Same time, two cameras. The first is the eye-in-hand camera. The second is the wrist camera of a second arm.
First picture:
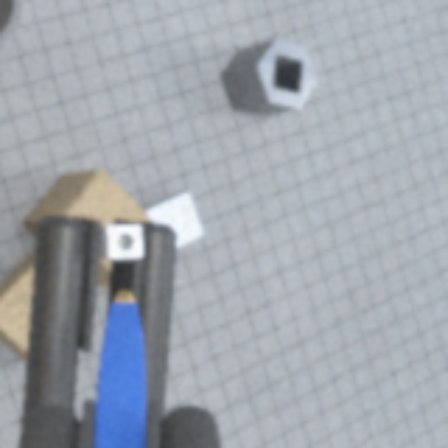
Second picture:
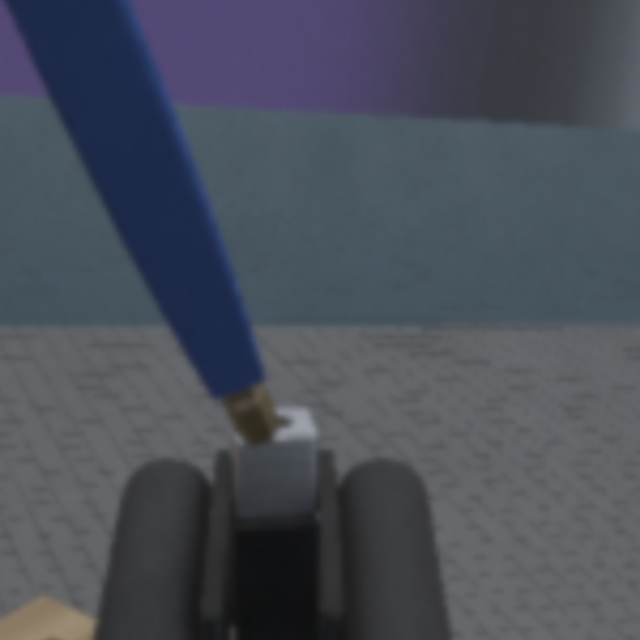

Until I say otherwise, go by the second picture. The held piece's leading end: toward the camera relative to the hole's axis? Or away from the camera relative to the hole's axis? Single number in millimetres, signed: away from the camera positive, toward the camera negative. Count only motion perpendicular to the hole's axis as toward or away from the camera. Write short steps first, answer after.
The second picture: leading end at (260, 431), hole at (273, 421)
The first picture: leading end at (124, 299), hole at (125, 241)
Let g be the gap along the axis, d the offset away from the second picture's camera, and s the offset to the right in the second picture
s ≈ -1.0 mm
In the second picture it looks -0.7 mm out along the axis: 0.93 g + 0.37 d = -0.7
In the first picture it looks 10.4 mm across the axis (down is positive): -1.0 d + 0.06 s = 10.4
Solving: g = 3.4 mm, d = -10.5 mm
So: -10.5

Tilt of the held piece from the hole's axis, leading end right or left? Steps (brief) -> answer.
Leading end at (260, 431)
30 mm back along its center line: (124, 124)
If it were straight, that would be at (256, 53)
The difference has a component of 125.8 px left
At about 13.86 px/mm, that's 125.8 / 13.86 = 9.1 mm
Its back end leans asin(9.1 / 30) = 18° that way, so its leading end points right
So: right

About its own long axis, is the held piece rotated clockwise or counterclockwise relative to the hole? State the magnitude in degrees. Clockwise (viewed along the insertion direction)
Can't tell exactly from this view: probably between 28° clockwise and 7° counterclockwise. I'd look again from closer, or from another side.

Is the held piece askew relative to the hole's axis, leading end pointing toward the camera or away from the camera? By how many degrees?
away, 21°
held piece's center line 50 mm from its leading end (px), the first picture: (120, 437)
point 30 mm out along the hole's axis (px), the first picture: (185, 240)
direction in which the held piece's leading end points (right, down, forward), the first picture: [-0.02, -0.23, 0.97]
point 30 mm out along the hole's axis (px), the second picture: (269, 74)
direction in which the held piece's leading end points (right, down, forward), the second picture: [0.30, 0.83, 0.47]
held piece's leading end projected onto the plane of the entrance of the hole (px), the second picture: (260, 472)
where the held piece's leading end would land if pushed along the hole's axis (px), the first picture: (118, 298)

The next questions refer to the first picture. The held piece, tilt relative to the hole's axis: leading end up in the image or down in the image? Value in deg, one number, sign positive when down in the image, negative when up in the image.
-21

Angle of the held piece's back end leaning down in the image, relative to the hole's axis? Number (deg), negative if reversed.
21
